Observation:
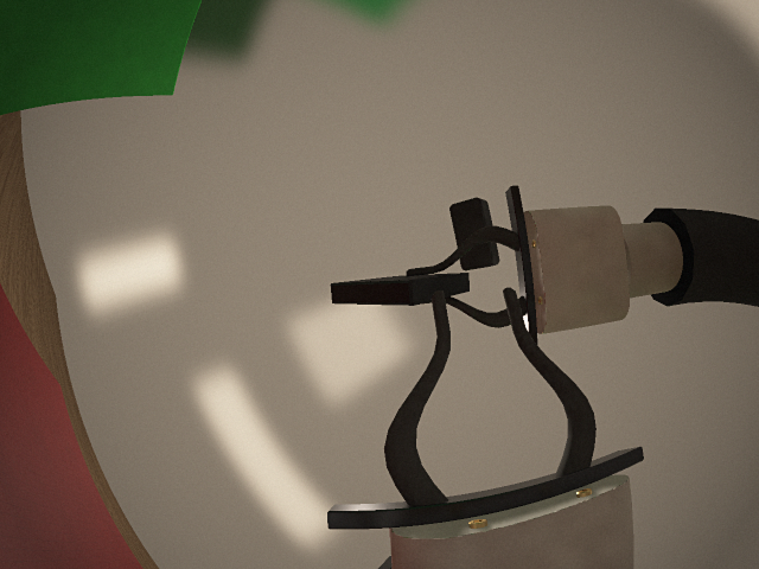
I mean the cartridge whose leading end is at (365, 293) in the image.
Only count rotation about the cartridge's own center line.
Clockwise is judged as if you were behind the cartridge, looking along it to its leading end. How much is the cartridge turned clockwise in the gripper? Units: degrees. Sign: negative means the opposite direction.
-3.9

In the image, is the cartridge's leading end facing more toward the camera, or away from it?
Toward
